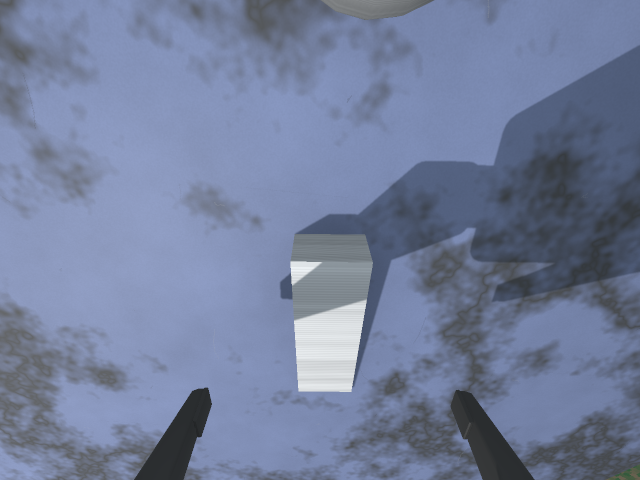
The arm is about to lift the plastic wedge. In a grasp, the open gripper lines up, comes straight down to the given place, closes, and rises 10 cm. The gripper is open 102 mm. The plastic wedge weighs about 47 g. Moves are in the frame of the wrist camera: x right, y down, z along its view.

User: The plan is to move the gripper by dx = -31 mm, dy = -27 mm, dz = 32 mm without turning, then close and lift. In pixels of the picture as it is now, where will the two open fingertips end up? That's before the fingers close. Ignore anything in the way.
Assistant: (173, 314) and (368, 316)

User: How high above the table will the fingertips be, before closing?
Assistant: 7 mm

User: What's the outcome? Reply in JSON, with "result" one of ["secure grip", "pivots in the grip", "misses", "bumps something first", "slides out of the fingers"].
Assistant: {"result": "secure grip"}

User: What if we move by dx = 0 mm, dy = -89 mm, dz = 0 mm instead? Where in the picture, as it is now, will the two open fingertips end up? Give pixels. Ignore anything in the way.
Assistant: (210, 184) and (452, 187)

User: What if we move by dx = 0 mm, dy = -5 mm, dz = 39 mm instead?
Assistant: (236, 350) and (423, 352)

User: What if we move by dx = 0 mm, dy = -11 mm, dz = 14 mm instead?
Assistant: (221, 355) and (439, 358)
